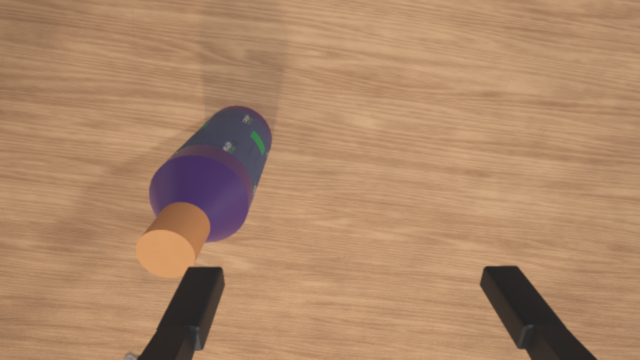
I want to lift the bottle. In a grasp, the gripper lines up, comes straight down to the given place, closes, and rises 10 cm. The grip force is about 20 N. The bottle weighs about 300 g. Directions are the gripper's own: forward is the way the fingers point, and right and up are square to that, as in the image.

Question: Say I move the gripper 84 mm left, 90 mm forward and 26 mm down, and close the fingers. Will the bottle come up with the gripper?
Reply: No.

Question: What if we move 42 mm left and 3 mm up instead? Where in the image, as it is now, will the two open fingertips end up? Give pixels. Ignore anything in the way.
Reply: (68, 268) and (330, 267)

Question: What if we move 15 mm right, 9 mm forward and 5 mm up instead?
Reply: (279, 243) and (520, 243)
